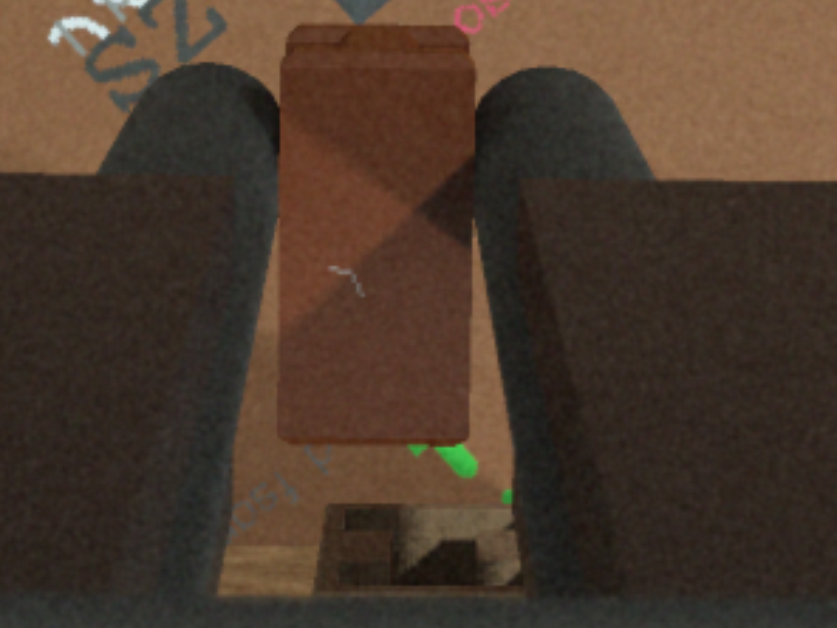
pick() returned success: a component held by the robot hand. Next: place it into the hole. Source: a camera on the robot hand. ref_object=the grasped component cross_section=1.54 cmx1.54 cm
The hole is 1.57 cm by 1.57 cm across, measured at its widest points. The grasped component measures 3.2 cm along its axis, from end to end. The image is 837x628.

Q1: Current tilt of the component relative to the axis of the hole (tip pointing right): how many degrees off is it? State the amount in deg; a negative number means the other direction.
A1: -1.2

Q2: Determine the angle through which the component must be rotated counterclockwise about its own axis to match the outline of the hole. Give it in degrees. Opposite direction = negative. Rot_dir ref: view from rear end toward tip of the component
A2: -1.9

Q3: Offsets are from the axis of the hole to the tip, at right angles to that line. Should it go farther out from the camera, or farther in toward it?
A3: Farther in toward the camera, 1.8 mm.

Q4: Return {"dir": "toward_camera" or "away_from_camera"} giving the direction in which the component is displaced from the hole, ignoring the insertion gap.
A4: {"dir": "away_from_camera"}

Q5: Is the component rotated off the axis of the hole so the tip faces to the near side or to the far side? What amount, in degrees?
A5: 0.8° to the far side

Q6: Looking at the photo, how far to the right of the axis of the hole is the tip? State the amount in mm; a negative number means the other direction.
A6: -5.0

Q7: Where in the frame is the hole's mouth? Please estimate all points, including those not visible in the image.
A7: x=434, y=545

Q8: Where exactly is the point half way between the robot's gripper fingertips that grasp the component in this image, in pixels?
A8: x=376, y=147

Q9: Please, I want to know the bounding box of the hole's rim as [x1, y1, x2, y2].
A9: [336, 509, 530, 585]

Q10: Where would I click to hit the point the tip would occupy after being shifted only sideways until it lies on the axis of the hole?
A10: x=433, y=423

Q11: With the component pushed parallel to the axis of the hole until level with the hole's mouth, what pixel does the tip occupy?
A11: x=374, y=537
